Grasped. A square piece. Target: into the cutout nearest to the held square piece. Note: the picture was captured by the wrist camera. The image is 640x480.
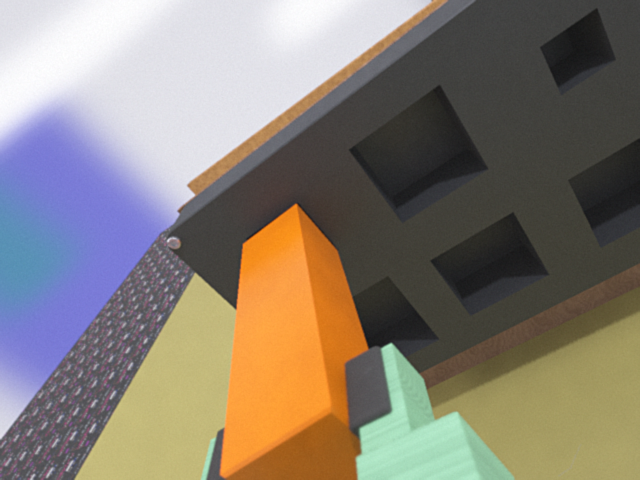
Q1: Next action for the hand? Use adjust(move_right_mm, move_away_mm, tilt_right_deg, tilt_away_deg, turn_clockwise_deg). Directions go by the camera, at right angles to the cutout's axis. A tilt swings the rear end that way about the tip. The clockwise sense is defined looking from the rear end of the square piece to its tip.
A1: adjust(0.7, 1.9, -6, 3, 0)

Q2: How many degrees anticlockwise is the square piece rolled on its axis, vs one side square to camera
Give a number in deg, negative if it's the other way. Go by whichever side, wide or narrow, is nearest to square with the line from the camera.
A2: 33
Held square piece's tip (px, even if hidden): (290, 246)
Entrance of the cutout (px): (292, 244)
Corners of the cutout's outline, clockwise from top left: (245, 239), (297, 202), (338, 249), (287, 282)
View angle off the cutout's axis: 30°
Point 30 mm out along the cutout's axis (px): (289, 280)
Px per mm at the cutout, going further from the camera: 1.8
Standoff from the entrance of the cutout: 5 mm
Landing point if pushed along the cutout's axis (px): (291, 240)
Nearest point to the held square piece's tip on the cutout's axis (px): (292, 250)
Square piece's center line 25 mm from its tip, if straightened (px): (288, 276)
